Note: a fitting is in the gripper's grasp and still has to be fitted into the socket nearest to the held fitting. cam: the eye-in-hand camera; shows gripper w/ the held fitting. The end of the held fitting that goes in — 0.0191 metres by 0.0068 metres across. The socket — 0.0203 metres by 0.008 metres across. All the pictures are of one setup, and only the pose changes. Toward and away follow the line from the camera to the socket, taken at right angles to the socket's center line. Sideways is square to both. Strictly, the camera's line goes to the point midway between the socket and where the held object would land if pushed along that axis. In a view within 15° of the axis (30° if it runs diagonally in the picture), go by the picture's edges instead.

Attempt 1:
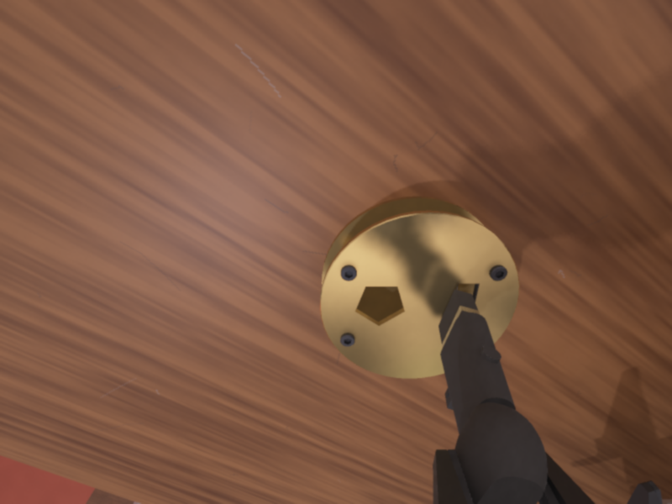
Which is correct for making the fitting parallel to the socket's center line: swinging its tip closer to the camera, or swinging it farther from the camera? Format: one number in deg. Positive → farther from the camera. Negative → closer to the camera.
-6
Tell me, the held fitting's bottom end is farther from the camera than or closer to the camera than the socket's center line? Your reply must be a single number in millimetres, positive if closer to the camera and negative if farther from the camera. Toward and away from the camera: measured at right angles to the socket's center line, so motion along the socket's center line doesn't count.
+2.9
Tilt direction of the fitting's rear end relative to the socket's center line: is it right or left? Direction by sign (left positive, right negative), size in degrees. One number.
+7
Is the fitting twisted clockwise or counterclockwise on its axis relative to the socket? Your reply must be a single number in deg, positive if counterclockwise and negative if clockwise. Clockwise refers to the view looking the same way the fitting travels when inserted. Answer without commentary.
-12
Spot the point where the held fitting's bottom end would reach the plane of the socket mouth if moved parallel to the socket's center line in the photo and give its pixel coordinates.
[451, 304]

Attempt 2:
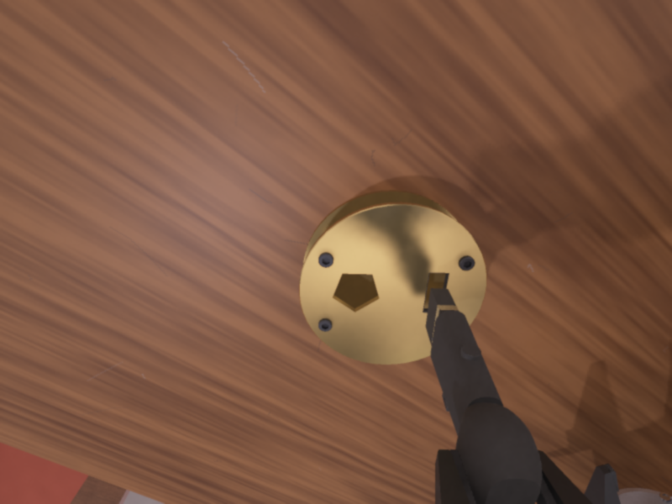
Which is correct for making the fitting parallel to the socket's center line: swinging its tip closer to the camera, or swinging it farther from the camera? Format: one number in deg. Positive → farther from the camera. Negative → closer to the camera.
-2
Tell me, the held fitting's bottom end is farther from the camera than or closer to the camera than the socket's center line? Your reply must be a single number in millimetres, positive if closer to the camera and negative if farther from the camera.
+1.9
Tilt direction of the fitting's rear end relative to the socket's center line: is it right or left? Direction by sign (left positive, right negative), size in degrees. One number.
+3
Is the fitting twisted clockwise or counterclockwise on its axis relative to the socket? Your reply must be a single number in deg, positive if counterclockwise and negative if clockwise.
+1
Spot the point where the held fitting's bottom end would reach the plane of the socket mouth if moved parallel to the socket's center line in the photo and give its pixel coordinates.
[428, 292]

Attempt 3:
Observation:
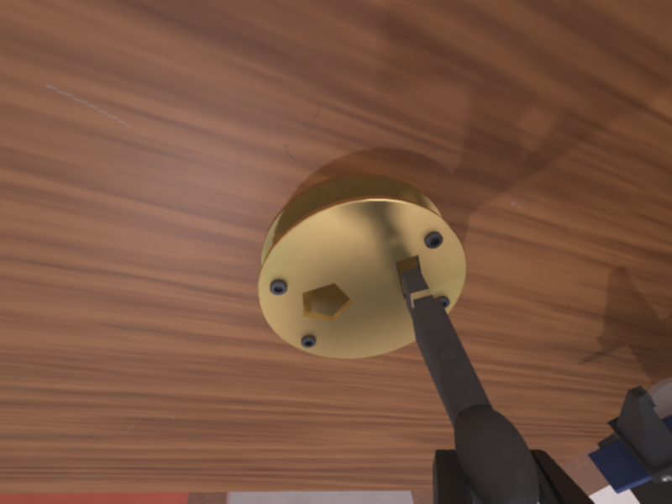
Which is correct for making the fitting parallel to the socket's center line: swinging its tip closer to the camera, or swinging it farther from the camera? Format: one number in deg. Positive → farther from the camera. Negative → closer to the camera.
0
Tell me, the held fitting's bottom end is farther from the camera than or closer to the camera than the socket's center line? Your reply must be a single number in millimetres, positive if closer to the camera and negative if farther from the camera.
-2.1
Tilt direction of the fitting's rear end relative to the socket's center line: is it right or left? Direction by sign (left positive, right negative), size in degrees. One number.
0
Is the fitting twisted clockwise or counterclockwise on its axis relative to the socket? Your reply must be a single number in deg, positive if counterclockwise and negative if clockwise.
-2
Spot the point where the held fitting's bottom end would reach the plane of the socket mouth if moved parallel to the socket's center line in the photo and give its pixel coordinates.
[410, 282]

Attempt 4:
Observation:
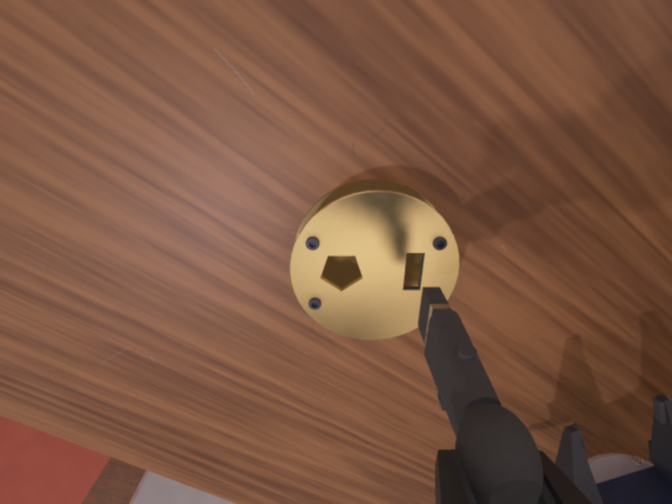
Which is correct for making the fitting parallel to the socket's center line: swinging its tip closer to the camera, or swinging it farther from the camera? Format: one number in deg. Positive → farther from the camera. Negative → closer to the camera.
0
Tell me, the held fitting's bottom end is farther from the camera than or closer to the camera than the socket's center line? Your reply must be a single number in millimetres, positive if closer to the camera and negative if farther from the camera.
0.0
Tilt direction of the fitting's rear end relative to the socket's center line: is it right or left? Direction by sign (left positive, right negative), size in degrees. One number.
0
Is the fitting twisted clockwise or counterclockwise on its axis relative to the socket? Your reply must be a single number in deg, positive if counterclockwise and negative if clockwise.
0
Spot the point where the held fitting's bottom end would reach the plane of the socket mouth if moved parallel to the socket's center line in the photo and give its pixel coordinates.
[413, 272]

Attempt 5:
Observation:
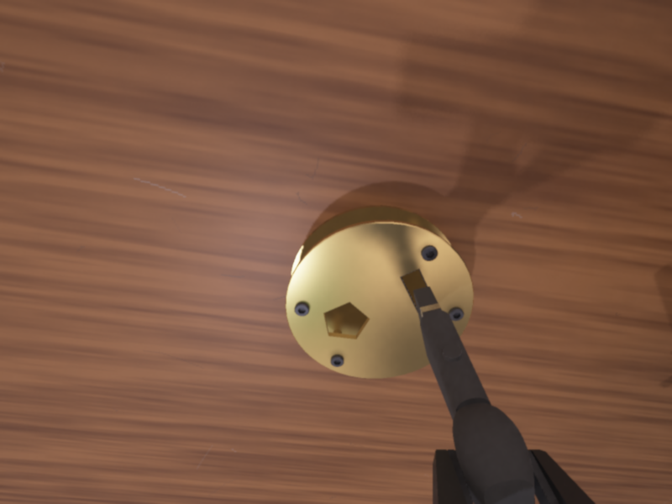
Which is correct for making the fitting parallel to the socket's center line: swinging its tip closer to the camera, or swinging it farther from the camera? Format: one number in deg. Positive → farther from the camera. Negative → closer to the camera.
0
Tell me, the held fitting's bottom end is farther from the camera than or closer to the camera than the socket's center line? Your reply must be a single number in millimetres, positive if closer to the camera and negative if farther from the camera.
-2.2
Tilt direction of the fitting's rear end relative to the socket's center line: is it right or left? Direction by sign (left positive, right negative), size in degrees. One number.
0
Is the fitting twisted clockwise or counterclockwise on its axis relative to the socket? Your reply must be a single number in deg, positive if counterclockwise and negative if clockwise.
-11
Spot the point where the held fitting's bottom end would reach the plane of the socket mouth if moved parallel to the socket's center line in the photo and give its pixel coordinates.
[420, 295]
